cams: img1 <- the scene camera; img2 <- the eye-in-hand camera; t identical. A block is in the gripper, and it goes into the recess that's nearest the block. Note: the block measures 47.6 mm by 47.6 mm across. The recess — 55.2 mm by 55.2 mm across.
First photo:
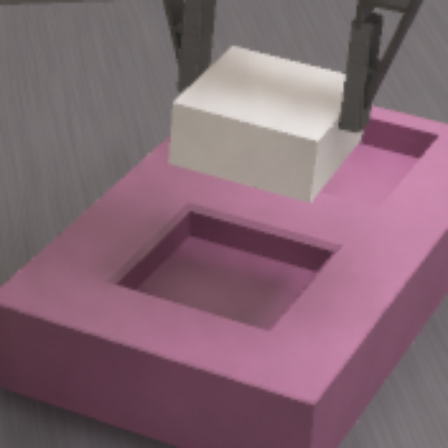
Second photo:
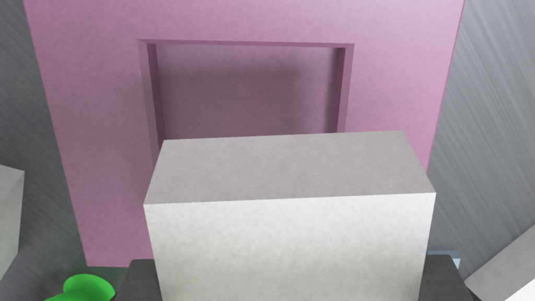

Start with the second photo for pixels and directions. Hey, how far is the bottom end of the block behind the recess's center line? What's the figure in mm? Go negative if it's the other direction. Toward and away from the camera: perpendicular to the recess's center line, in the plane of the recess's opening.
-3
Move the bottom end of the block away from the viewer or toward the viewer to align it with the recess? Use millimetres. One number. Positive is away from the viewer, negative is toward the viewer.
3
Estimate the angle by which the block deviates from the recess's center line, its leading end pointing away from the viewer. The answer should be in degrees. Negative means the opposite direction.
2
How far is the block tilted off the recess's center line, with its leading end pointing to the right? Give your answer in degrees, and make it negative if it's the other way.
-2
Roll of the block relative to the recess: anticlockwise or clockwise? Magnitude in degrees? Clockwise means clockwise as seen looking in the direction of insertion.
Anticlockwise, 3°
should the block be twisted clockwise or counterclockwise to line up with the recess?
clockwise
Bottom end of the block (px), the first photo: [266, 151]
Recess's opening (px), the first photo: [226, 263]
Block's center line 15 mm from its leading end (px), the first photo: [271, 109]
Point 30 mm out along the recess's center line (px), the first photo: [230, 185]
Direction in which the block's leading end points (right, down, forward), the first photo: [-0.07, 0.84, 0.54]
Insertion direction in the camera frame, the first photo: [-0.02, 0.84, 0.55]
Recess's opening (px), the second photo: [246, 135]
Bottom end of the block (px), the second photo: [285, 228]
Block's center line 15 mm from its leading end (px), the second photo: [289, 276]
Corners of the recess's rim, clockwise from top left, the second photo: [144, 46], [346, 50], [329, 209], [163, 204]
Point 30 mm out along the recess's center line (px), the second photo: [239, 195]
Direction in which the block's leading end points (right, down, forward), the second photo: [-0.02, -0.51, 0.86]
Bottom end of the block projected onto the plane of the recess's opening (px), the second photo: [283, 129]
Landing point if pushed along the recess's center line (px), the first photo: [259, 268]
